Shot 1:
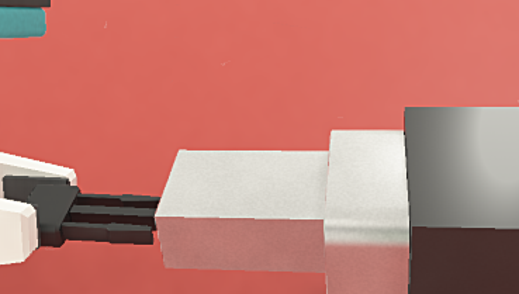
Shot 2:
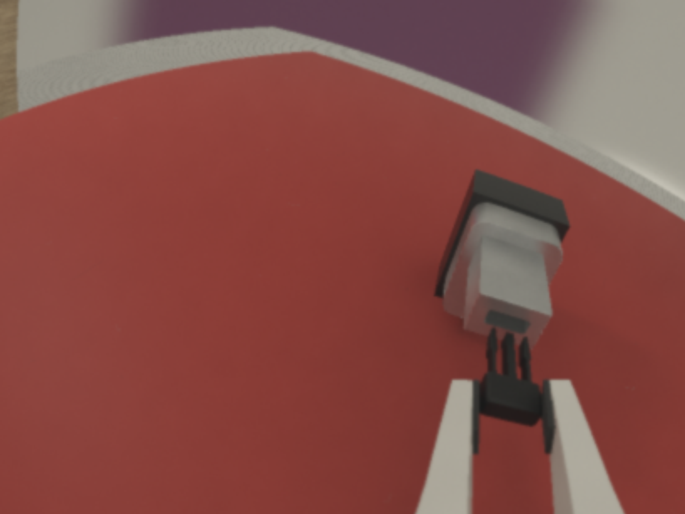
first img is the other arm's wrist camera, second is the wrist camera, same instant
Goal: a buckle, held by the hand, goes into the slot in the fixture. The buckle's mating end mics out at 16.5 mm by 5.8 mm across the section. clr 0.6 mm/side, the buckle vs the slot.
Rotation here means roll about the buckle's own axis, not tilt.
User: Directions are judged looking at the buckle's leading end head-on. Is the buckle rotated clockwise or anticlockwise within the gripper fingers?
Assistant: Anticlockwise

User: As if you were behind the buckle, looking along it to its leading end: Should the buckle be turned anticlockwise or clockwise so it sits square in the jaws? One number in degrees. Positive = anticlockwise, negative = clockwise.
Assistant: 20

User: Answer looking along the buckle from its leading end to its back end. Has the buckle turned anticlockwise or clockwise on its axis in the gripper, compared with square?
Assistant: Anticlockwise

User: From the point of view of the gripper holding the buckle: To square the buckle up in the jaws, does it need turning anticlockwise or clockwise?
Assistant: Anticlockwise
